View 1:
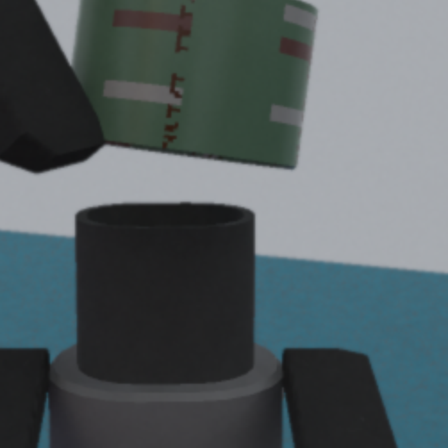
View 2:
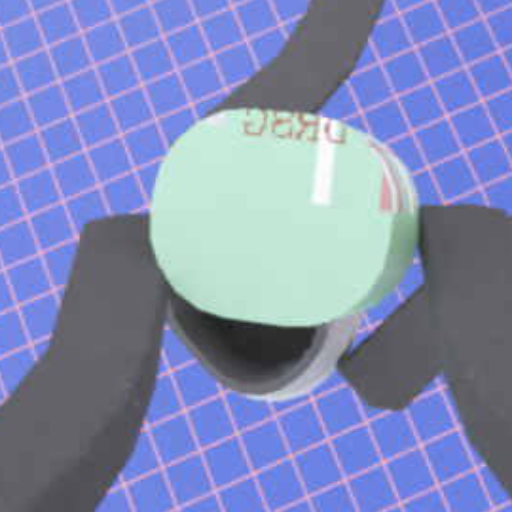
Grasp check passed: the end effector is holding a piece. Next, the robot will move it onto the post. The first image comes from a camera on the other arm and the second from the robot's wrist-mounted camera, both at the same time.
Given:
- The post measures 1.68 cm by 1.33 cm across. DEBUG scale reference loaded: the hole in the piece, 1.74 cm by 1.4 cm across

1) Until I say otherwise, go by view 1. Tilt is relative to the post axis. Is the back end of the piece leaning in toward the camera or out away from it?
away

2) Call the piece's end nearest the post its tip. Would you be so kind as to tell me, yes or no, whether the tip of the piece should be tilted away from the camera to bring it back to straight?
Yes

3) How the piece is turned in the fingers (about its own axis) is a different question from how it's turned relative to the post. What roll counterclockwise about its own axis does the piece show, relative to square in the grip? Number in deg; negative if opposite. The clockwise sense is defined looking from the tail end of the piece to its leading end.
-8

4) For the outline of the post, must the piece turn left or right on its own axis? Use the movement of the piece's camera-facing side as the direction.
Left

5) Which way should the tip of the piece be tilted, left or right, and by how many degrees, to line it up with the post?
Right, 8 degrees

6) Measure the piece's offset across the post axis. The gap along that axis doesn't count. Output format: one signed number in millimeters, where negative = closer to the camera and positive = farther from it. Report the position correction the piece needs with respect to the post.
10.6

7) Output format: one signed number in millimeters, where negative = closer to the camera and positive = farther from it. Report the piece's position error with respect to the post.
-10.6

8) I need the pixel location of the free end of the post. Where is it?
[165, 214]

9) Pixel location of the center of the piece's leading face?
[180, 155]

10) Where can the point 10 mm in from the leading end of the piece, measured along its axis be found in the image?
[196, 34]

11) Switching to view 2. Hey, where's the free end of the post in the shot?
[243, 305]

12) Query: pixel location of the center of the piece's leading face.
[310, 217]

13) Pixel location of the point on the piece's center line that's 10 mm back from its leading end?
[279, 215]

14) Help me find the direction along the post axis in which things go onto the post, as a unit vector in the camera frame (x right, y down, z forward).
[0.08, 0.20, 0.98]

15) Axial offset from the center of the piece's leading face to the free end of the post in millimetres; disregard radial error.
6.9 mm

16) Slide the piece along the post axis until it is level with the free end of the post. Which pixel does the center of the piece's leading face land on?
[316, 217]

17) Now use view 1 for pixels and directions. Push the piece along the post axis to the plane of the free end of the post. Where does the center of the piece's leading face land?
[180, 236]
